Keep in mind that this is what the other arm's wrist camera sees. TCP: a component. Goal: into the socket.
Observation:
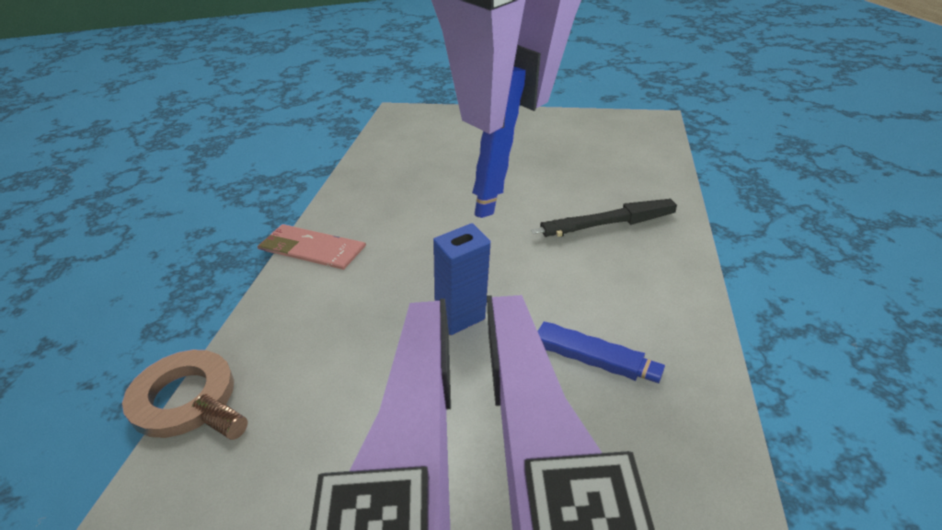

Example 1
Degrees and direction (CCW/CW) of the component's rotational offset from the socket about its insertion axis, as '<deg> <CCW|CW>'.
14 CCW

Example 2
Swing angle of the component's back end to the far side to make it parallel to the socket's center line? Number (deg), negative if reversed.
-16

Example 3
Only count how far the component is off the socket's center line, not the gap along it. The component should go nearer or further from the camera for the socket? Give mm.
Further, 4.4 mm.
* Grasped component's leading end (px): [484, 214]
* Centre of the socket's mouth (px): [462, 239]
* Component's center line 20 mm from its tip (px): [492, 165]
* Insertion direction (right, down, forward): [-0.03, 0.71, 0.70]
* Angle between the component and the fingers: 16°
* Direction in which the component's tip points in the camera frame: [-0.15, 0.87, 0.47]
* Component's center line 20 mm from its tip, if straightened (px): [486, 171]
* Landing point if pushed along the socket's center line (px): [482, 247]
